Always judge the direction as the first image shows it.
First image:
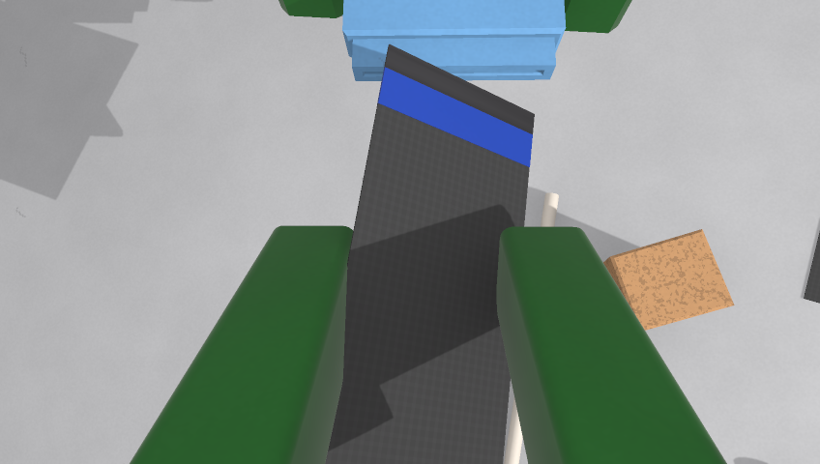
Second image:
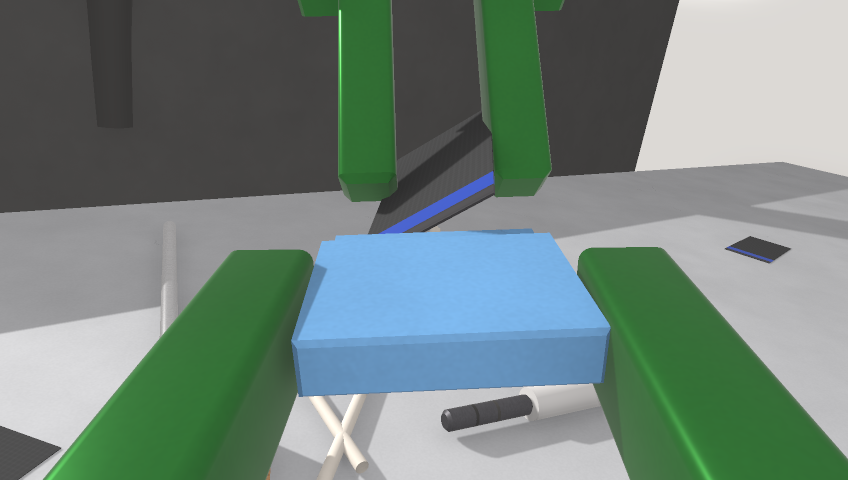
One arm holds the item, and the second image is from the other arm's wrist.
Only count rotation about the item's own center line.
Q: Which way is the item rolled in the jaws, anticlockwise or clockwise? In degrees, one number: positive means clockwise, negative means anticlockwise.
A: 31
